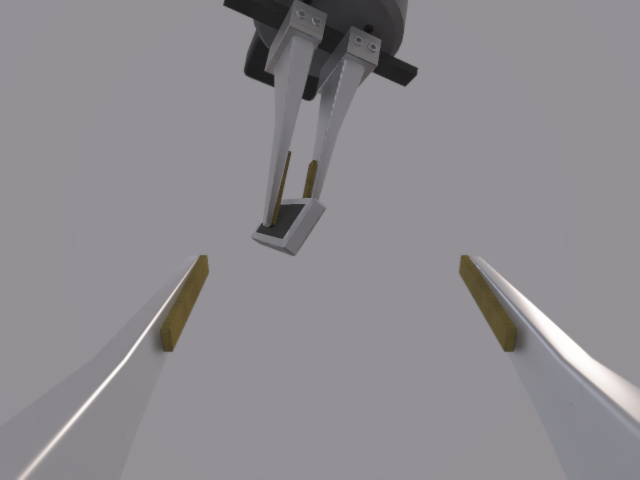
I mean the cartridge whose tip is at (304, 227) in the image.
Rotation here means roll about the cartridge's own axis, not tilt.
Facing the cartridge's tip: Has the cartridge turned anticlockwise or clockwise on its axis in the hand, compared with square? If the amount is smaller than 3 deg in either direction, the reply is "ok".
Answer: clockwise
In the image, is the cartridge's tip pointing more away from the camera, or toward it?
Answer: toward
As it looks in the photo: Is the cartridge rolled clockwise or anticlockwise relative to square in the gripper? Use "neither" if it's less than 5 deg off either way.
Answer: clockwise
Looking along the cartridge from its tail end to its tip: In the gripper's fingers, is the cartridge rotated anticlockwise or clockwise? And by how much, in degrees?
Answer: 17 deg anticlockwise
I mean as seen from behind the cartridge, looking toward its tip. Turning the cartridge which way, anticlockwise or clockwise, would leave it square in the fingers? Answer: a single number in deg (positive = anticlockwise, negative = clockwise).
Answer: -17
